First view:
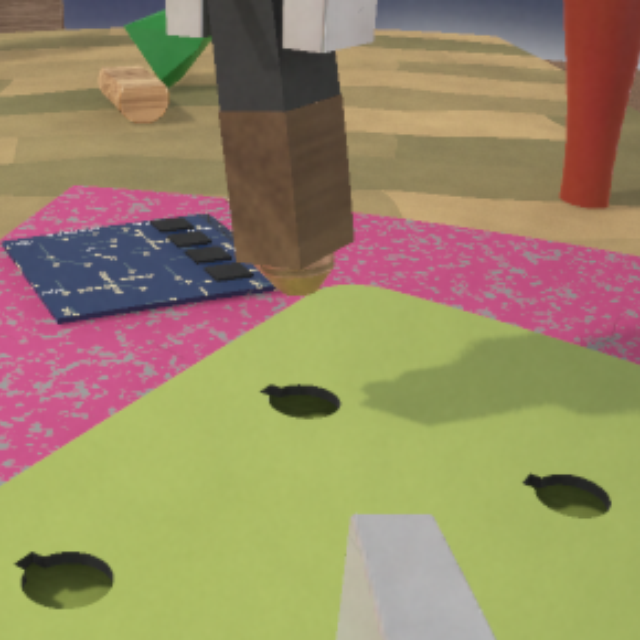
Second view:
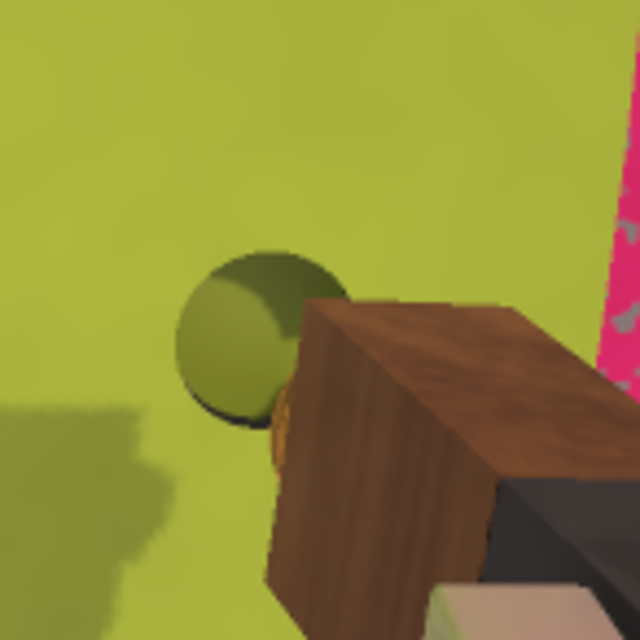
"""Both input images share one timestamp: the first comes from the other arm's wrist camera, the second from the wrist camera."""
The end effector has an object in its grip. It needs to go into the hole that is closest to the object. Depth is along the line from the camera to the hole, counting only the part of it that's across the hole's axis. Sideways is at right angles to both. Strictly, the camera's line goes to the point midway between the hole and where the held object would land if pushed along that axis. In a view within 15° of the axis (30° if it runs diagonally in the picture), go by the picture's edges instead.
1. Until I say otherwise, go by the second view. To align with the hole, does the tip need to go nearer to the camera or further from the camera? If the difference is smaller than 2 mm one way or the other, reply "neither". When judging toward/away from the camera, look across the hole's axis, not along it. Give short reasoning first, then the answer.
The second view: tip at (344, 402), hole at (267, 341)
The first view: tip at (299, 290), hole at (304, 401)
Let g be the gap along the axis, d the offset away from the second view's camera, and s the offset to the right in the second view
s ≈ 2.5 mm
In the second view it looks 5.8 mm out along the axis: 0.38 g + 0.92 d - 0.02 s = 5.8
In the first view it looks 20.0 mm out along the axis: 0.88 g + 0.47 d - 0.05 s = 20.0
Solving: g = 25.0 mm, d = -4.0 mm
Final answer: Further

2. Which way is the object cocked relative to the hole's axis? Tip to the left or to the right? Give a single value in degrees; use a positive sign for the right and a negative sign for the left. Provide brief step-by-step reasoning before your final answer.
Tip at (344, 402)
20 mm back along its center line: (471, 528)
If it were straight, that would be at (424, 534)
The difference has a component of 44.2 px to the right
At about 17.94 px/mm, that's 44.2 / 17.94 = 2.5 mm
Its back end leans asin(2.5 / 20) = 7° that way, so its tip points to the left
Final answer: -7

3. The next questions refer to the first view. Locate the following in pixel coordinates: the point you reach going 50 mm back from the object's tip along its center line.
(270, 12)

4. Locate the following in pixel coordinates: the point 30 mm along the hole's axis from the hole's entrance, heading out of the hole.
(313, 256)

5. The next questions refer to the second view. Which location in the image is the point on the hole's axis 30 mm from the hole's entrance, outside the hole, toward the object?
(358, 503)

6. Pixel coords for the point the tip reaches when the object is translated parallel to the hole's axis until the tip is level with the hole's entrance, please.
(269, 281)

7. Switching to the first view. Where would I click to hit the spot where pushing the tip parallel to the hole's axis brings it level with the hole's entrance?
(293, 410)
